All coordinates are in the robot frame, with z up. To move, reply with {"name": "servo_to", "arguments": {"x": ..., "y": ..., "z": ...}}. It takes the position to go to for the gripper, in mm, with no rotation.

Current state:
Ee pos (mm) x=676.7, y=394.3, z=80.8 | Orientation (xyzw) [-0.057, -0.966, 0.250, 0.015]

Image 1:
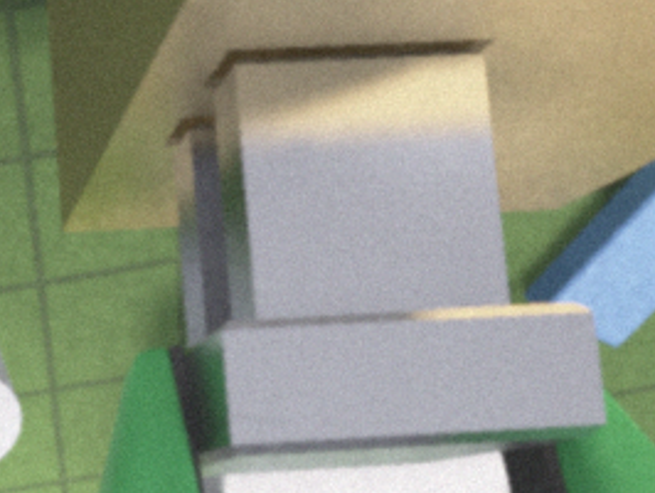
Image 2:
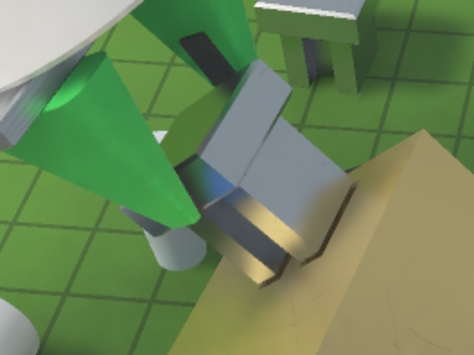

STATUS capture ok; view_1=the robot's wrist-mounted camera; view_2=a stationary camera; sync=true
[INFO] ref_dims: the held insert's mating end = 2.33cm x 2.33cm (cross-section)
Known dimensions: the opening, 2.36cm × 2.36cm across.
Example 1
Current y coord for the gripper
394.3
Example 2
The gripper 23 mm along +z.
{"name": "servo_to", "arguments": {"x": 676.7, "y": 394.3, "z": 103.8}}
